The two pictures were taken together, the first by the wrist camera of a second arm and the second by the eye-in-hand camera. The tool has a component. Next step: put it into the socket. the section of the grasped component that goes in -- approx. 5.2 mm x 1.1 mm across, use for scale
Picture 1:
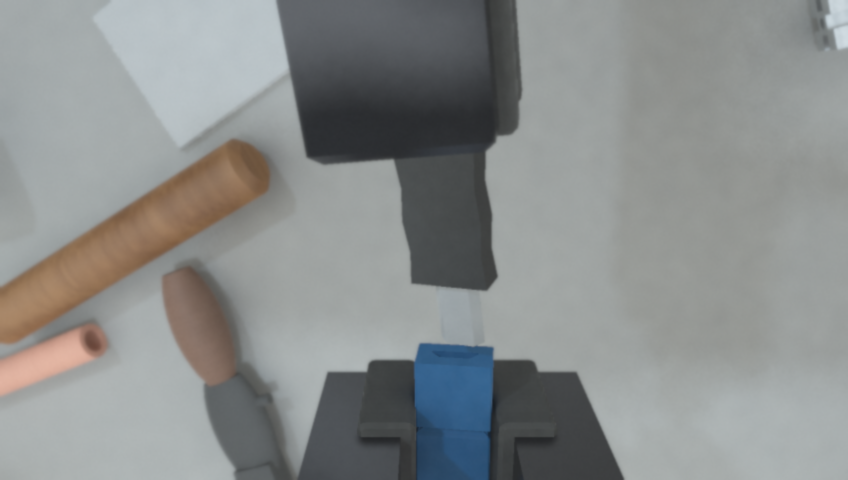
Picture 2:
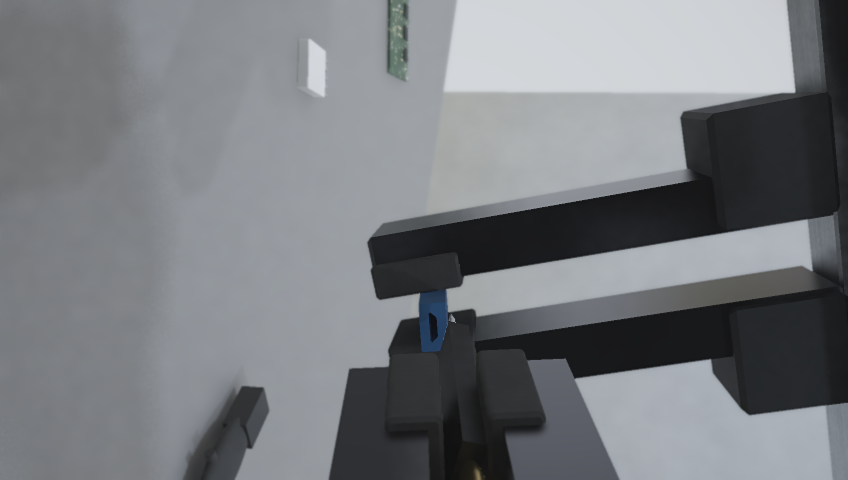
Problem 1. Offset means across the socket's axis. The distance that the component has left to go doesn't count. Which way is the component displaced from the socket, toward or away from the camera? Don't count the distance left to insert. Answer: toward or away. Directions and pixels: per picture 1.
toward

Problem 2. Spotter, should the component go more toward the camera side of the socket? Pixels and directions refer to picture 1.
No

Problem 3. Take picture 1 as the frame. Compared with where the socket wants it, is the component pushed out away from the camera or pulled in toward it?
Pulled in

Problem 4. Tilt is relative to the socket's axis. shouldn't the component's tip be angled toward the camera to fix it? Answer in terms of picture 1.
yes

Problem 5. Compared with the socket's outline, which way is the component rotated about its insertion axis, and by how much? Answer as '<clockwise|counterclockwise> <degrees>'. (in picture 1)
clockwise 18.5

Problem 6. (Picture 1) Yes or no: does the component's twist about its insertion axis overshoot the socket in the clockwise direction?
Yes

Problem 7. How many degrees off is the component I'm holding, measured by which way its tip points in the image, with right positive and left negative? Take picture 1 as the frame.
6.5°

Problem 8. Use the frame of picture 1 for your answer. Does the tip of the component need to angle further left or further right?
Further left

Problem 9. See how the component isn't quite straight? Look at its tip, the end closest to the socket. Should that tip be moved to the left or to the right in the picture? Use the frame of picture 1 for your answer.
Left

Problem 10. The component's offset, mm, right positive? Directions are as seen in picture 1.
1 mm

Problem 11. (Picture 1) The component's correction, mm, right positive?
-1 mm
